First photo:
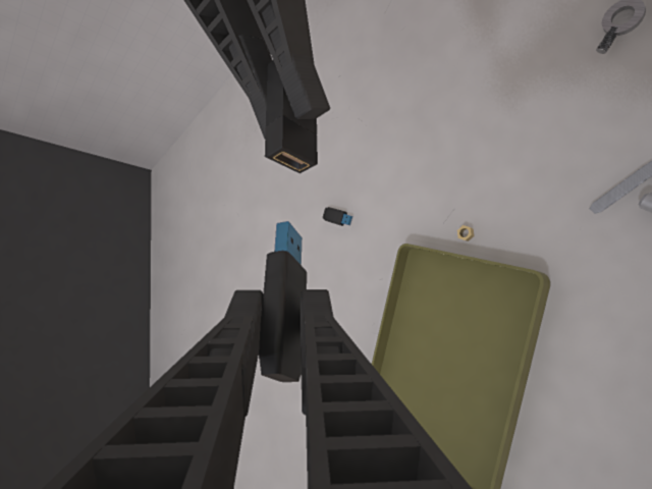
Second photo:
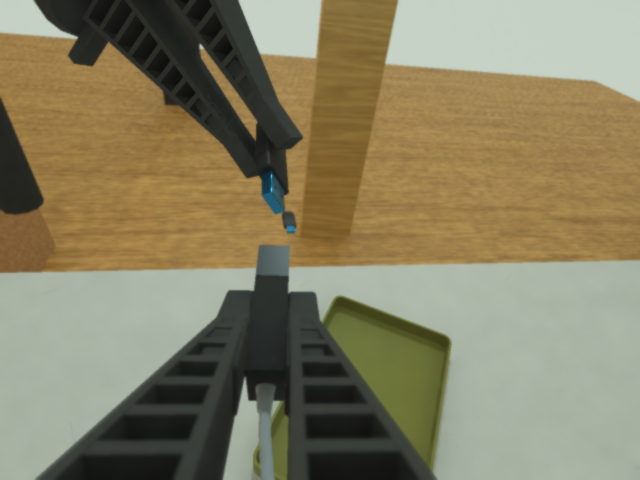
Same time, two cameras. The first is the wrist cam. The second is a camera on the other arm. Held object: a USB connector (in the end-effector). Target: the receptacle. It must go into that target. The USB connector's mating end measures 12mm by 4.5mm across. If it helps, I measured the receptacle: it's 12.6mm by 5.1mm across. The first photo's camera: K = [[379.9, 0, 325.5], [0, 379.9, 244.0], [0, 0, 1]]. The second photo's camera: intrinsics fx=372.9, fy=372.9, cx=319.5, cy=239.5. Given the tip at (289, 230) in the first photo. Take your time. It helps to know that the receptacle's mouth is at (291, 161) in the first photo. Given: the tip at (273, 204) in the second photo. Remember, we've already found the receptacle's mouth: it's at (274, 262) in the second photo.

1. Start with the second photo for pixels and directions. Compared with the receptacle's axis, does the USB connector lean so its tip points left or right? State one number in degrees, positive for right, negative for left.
5
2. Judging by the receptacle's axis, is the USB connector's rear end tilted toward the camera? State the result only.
Yes
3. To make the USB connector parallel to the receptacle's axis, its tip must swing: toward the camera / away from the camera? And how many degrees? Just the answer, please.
Toward, 7°
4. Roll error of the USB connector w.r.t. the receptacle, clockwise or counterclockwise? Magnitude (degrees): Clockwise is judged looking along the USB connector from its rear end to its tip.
Clockwise, 25°
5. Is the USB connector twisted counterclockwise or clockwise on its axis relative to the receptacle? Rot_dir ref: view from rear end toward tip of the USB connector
Clockwise
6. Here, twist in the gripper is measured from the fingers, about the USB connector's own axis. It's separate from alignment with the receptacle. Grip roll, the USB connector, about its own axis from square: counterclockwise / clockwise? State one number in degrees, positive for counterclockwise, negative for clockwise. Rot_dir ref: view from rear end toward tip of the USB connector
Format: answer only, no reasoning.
22
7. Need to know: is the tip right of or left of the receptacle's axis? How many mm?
Left, 2 mm
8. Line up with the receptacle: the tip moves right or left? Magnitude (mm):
Right, 2 mm
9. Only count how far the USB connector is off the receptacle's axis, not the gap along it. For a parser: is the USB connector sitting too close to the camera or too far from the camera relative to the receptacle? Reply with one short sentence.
It is too close to the camera.
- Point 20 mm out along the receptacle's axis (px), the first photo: (291, 211)
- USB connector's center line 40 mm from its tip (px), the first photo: (282, 351)
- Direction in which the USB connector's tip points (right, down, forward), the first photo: [0.01, -0.88, 0.47]
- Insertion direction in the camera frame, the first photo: [-0.02, -0.94, 0.33]
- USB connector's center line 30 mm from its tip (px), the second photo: (271, 153)
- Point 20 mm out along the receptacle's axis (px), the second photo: (277, 222)
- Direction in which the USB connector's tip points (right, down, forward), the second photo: [0.10, 0.79, -0.61]
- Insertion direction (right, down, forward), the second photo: [0.03, 0.70, -0.71]
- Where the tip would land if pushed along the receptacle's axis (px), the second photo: (269, 257)
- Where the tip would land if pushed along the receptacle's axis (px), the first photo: (290, 157)
